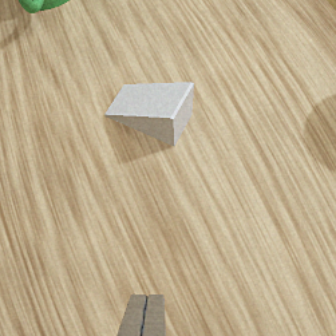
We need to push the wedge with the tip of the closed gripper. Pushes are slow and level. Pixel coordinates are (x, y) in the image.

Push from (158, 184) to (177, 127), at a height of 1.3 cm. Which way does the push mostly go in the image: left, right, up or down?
up

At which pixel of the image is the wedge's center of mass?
(157, 109)

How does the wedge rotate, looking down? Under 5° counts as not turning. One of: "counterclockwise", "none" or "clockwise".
counterclockwise
